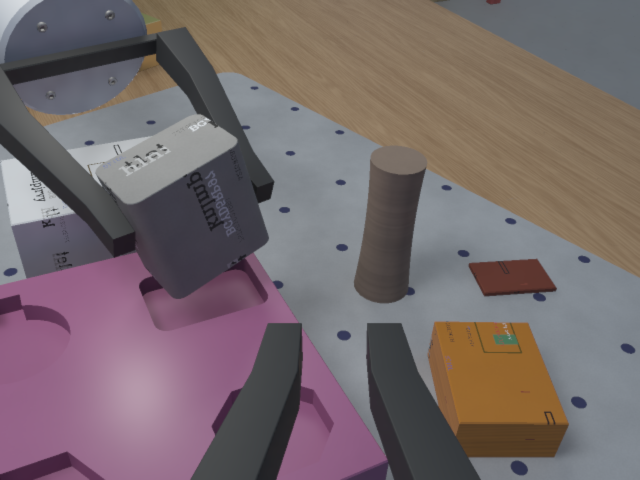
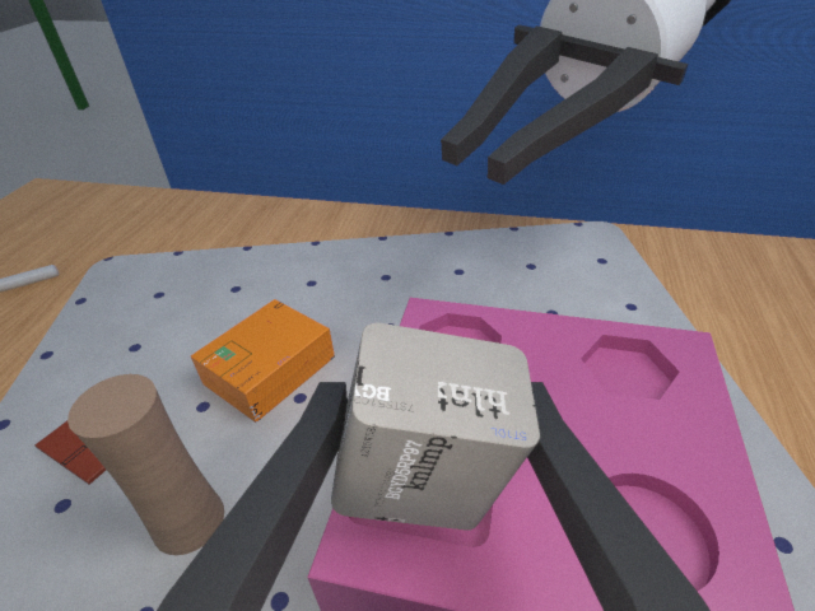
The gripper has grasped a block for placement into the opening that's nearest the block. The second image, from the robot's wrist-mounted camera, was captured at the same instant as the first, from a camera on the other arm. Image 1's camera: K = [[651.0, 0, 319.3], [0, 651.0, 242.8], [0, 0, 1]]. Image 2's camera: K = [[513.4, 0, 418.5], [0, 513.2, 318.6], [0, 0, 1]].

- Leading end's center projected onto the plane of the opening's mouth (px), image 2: [410, 499]

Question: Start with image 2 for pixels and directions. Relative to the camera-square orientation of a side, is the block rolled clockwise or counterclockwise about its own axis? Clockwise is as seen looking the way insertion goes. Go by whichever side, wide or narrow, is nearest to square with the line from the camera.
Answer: Counterclockwise
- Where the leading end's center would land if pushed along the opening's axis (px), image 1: [208, 280]
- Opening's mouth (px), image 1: [203, 290]
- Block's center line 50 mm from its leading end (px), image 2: [442, 393]
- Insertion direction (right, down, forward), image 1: [-0.05, 0.79, 0.61]

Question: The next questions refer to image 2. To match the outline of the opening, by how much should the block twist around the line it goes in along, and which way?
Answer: Clockwise, 12°.

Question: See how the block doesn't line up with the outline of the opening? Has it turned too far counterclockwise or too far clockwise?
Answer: counterclockwise

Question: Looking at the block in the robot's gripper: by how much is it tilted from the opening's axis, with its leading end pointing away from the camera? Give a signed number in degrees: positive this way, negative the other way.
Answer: 4

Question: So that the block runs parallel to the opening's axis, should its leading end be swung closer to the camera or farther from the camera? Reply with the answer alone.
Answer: Closer
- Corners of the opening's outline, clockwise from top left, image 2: [371, 436], [498, 457], [487, 550], [342, 521]

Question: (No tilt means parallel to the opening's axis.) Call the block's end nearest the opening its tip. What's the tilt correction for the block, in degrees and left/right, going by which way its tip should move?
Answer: 14° right

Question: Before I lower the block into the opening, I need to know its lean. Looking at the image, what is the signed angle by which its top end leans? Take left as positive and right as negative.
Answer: -14°
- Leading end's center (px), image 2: [408, 472]
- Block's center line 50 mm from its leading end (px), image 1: [171, 168]
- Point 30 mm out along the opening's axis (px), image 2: [422, 444]
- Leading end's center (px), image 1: [206, 250]
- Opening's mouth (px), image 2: [424, 487]

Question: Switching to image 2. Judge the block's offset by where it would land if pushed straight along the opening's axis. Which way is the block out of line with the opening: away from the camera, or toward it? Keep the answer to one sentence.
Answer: It is out of line toward the camera.

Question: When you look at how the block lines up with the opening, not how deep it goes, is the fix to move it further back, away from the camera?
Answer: Yes
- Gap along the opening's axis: 18.9 mm
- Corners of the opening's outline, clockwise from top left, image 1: [135, 280], [242, 253], [272, 301], [158, 334]
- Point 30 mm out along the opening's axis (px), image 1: [199, 241]
